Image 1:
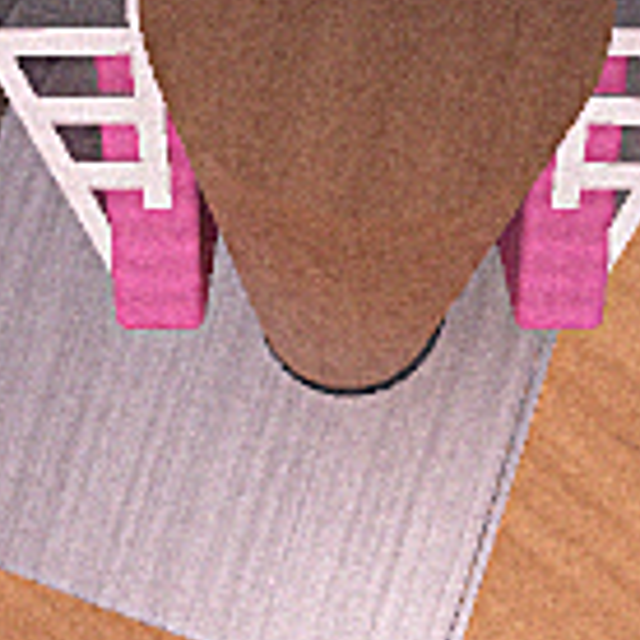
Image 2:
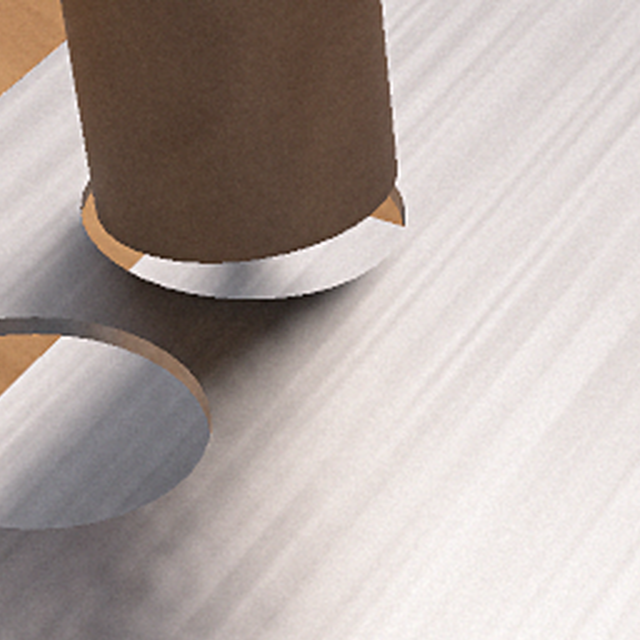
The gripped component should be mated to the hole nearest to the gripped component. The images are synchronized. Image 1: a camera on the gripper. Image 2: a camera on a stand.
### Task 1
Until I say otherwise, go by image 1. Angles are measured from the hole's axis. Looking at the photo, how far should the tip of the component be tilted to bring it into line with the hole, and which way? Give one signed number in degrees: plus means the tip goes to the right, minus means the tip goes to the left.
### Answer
10°
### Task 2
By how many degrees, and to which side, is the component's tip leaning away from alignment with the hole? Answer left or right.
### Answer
10 degrees, left
